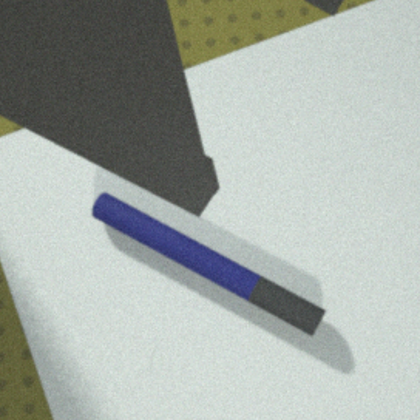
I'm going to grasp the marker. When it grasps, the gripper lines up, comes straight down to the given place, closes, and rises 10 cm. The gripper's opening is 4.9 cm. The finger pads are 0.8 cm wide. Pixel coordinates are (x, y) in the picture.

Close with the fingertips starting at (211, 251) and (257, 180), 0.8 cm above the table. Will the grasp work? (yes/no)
no
